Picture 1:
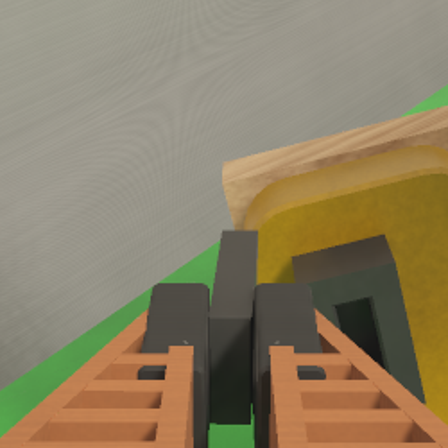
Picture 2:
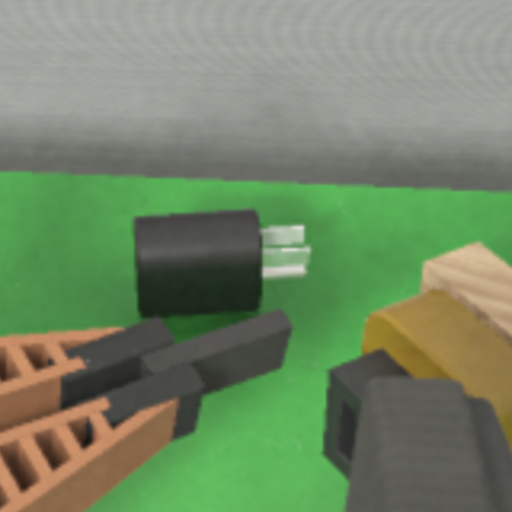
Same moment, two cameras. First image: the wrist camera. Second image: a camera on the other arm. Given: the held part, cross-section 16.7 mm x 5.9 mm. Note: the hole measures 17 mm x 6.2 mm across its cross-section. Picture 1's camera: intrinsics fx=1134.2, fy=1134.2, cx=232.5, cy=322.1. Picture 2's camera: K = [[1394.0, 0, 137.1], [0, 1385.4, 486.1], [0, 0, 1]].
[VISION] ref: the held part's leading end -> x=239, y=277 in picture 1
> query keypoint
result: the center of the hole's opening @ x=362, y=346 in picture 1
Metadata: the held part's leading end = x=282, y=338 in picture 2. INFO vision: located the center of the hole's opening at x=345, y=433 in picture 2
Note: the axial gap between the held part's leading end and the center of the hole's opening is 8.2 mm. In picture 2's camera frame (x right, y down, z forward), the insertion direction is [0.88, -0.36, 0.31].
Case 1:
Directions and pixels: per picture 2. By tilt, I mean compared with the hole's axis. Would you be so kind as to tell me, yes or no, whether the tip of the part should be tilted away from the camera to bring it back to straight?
Yes

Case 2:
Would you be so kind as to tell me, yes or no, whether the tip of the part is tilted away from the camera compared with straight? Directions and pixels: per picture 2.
No

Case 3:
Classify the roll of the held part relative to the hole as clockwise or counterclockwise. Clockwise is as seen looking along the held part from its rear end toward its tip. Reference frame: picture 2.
Clockwise

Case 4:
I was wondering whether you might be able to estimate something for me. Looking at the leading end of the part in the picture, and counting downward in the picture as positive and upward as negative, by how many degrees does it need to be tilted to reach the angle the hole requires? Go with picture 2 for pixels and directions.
-1.9°

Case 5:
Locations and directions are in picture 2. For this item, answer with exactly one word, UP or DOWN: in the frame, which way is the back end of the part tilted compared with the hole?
UP

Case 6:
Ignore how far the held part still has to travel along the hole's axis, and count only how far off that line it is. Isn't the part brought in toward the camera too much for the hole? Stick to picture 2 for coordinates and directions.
Yes

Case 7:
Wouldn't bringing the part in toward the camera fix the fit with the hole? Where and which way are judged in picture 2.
No
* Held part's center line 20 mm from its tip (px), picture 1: x=235, y=323
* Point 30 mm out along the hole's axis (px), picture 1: x=382, y=423
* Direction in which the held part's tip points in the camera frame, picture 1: [0.04, -0.39, 0.92]
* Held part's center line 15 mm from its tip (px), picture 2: x=227, y=357
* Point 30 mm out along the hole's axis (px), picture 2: x=241, y=477
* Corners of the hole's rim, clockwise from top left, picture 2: x=340, y=400, x=355, y=415, x=350, y=465, x=336, y=450
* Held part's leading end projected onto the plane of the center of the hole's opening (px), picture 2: x=310, y=327
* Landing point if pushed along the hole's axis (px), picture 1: x=239, y=260

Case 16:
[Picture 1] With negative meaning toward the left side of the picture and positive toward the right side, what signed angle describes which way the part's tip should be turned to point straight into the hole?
-2.5°

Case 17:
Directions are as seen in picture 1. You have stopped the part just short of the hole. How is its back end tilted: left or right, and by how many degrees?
Left, 2.5°
